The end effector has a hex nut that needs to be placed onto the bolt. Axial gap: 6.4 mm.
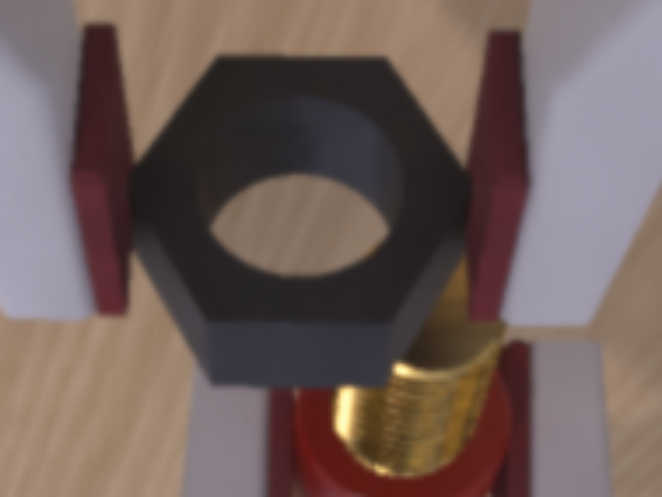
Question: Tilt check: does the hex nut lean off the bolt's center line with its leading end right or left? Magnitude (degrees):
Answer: 1.5° right
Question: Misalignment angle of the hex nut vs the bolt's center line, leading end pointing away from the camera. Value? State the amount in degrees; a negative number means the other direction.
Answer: -2.1
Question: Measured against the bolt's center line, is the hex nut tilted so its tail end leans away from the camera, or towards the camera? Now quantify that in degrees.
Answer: 2.1° away
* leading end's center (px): (299, 258)
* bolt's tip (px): (428, 300)
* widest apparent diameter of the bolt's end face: 163 px
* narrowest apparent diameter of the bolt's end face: 147 px
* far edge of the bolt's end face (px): (437, 228)
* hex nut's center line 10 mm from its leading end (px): (300, 185)
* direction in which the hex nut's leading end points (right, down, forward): [-0.02, 0.50, 0.87]
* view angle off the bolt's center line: 24.2°
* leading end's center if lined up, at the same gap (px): (436, 262)
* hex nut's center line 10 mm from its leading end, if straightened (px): (303, 190)
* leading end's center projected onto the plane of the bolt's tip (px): (296, 296)
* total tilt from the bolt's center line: 2.6°
